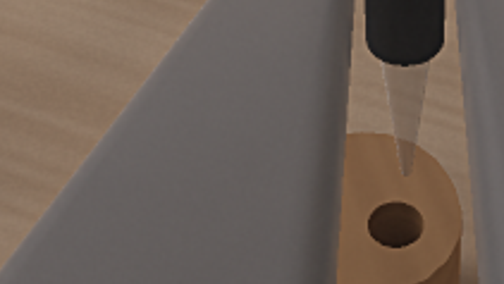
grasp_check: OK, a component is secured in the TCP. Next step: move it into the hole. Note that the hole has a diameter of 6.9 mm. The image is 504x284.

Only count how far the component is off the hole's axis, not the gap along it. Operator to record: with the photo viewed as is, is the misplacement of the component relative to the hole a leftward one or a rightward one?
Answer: Rightward

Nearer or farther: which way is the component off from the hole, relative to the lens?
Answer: Farther

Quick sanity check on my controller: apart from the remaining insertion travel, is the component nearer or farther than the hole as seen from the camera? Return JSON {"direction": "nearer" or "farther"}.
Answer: {"direction": "farther"}

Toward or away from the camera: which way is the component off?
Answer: Away from the camera
